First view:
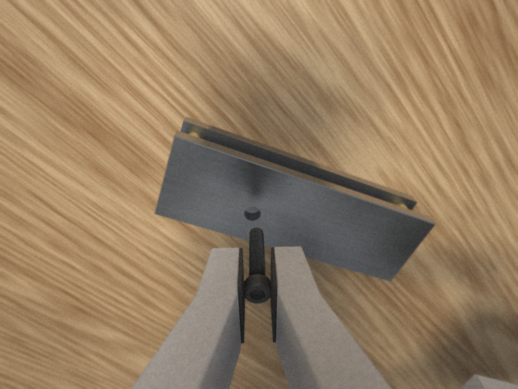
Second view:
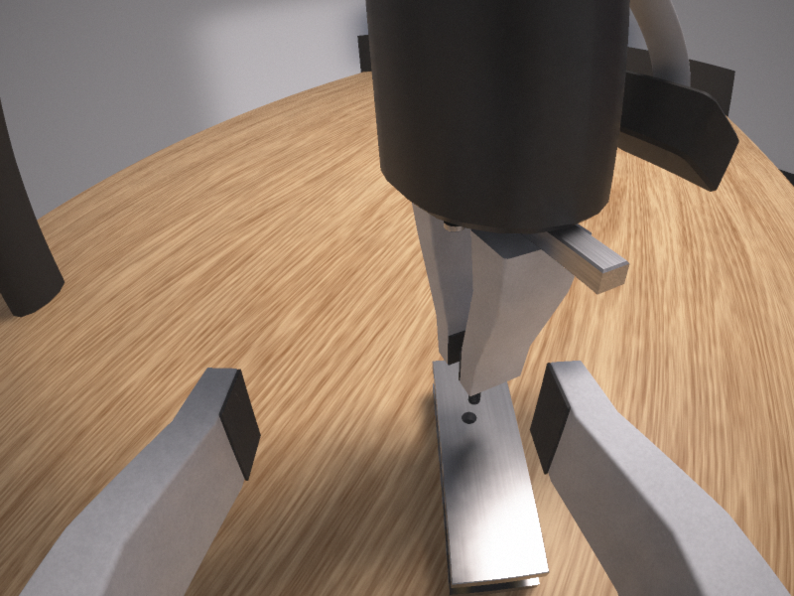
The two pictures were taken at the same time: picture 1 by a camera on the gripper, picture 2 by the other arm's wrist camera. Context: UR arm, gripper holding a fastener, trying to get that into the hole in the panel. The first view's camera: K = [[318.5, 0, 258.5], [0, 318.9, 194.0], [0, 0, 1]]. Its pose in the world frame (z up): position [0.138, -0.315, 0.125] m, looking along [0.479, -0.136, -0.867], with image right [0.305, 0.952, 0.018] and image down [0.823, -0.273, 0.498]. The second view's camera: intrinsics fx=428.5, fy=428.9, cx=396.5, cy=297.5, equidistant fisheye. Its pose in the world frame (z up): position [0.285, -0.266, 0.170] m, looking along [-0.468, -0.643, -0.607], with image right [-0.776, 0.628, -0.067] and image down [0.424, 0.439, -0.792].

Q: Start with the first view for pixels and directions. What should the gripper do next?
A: Move the fastener 1.4 mm left and 0.7 mm to the far side. Then guide it straight in.
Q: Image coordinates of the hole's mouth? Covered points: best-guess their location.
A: (252, 213)
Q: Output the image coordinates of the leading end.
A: (256, 232)
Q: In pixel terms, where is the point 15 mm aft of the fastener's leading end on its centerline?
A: (257, 262)
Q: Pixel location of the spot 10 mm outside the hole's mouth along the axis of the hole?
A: (252, 229)
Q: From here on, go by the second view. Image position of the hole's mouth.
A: (469, 417)
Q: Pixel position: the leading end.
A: (474, 400)
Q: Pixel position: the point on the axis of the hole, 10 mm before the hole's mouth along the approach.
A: (470, 403)
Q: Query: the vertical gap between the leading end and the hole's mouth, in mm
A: 13.1
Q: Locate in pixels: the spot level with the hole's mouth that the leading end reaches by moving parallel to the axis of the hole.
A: (472, 419)
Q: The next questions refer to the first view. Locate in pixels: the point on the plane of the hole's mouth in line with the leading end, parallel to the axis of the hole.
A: (256, 212)
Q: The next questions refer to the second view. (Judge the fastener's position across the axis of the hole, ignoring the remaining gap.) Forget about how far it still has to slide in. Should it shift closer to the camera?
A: No
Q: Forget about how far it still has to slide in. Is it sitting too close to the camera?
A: Yes
